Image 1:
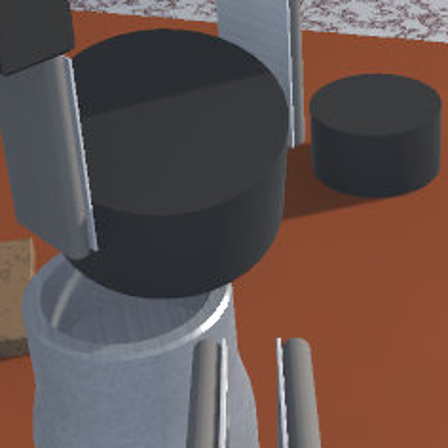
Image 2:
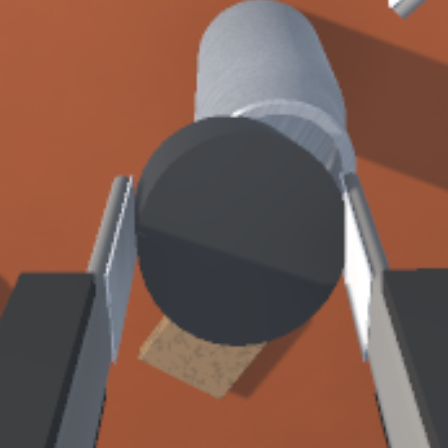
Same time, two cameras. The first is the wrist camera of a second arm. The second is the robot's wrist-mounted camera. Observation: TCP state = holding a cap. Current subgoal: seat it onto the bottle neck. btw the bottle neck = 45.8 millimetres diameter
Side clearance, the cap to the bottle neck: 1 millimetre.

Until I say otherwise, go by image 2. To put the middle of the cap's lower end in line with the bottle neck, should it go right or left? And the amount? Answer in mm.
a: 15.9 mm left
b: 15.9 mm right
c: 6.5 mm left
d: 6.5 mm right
b

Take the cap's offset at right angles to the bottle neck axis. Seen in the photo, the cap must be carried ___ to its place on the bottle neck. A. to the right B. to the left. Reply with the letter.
A

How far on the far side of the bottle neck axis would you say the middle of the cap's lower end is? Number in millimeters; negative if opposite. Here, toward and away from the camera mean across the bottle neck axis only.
2.2

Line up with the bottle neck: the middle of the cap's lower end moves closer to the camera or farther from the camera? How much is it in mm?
2.2 mm closer

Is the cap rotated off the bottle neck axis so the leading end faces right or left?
Left

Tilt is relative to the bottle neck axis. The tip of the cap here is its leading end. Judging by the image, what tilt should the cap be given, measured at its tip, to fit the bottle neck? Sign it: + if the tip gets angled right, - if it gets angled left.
10°

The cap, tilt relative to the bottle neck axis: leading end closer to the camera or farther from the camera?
Farther

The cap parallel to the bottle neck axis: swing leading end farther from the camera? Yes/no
No
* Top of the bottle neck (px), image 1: [126, 287]
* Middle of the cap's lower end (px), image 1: [165, 202]
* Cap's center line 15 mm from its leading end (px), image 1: [163, 157]
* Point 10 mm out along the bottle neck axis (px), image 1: [120, 250]
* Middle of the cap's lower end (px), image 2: [226, 207]
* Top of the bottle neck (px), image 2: [278, 172]
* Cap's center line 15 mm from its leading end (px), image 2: [235, 223]
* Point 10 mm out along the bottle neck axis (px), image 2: [281, 190]
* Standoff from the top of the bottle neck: 13.0 mm
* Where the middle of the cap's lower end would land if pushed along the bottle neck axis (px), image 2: [225, 183]
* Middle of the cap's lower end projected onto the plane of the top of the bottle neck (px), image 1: [171, 250]

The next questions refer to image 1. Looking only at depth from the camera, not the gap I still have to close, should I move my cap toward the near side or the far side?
Toward the near side.
